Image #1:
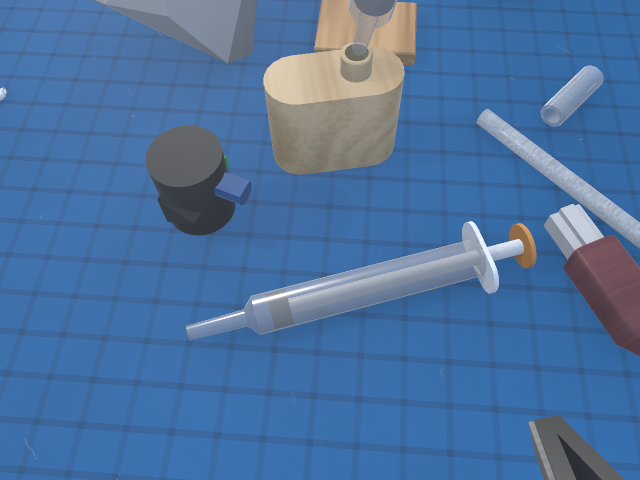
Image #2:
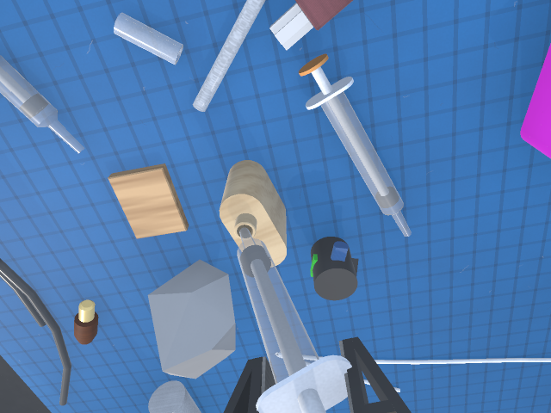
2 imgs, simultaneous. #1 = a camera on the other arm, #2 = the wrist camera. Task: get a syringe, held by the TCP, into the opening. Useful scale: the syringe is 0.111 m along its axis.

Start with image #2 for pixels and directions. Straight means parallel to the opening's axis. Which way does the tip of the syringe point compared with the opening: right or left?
Left
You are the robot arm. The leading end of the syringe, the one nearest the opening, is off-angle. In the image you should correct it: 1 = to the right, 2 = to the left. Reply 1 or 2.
1
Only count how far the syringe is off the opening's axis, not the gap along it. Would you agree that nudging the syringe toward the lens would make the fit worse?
Yes
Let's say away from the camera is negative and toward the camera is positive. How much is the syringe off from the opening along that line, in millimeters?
+0.6 mm
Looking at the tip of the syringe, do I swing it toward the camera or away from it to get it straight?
Toward
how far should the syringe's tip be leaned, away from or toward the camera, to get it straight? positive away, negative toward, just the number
-13°
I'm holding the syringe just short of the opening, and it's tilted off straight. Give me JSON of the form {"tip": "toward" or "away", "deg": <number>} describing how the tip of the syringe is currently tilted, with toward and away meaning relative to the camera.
{"tip": "away", "deg": 13}
